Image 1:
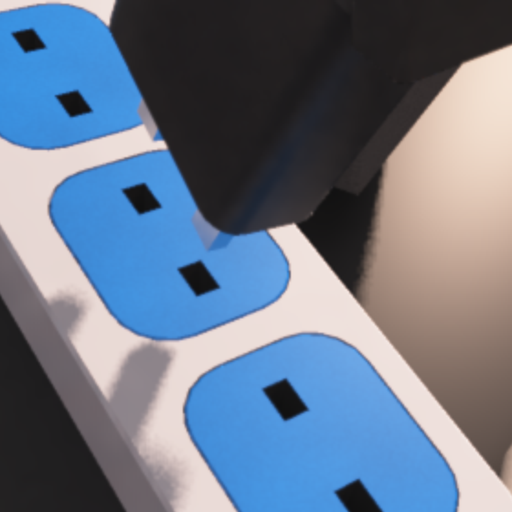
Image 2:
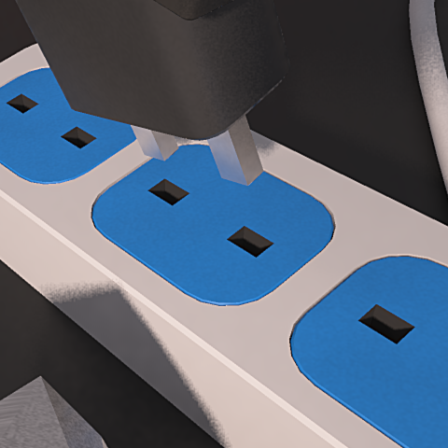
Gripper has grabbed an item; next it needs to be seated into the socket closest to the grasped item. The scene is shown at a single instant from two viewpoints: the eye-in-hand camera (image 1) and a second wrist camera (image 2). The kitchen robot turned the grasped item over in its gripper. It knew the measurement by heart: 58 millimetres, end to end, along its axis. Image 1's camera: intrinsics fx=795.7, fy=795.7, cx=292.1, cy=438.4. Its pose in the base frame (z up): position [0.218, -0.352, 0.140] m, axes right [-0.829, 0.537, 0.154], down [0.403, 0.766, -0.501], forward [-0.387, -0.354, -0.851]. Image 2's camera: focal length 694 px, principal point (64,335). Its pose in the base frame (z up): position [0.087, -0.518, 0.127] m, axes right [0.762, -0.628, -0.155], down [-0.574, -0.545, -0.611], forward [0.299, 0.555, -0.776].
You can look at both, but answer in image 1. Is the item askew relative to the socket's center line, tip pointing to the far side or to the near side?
far side

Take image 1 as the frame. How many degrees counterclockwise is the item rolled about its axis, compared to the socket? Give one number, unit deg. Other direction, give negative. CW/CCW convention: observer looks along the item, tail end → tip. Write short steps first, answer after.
Across its tip, its midline runs from (146,112) to (215,251)
Matched to the socket, that would run from (144,112) to (216,250)
So it's rolled about 1° clockwise
Answer: -1

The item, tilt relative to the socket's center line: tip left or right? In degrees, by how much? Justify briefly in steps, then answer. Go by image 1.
Tip at (180,180)
30 mm back along its center line: (245,52)
If it were straight, that would be at (187,14)
The difference has a component of 59.4 px right
At about 7.16 px/mm, that's 59.4 / 7.16 = 8.3 mm
Its tail end leans asin(8.3 / 30) = 16° that way, so its tip points left
Answer: 16° left

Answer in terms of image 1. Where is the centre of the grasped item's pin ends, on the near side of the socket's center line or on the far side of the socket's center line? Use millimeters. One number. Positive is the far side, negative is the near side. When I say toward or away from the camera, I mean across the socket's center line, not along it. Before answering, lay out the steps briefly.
Image 1: tip at (180,180), socket at (169,237)
Image 2: tip at (200,164), socket at (207,215)
Let g be the gap along the axis, d the offset away from image 1's camera, and s the offset to the right in image 1
s ≈ 1.6 mm
In image 1 it looks 9.6 mm out along the axis: 0.7 g + 0.72 d - 0.01 s = 9.6
In image 2 it looks 9.4 mm out along the axis: 0.73 g - 0.65 d - 0.19 s = 9.4
Solving: g = 13.5 mm, d = 0.2 mm
Answer: 0.2
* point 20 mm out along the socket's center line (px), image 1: (172,150)
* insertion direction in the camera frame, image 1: [-0.15, 0.50, 0.85]
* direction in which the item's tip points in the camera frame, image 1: [-0.43, 0.33, 0.84]
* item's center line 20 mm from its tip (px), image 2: (161,69)
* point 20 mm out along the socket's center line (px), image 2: (208,131)
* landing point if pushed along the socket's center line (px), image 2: (200,218)
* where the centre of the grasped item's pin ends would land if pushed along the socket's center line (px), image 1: (178,236)
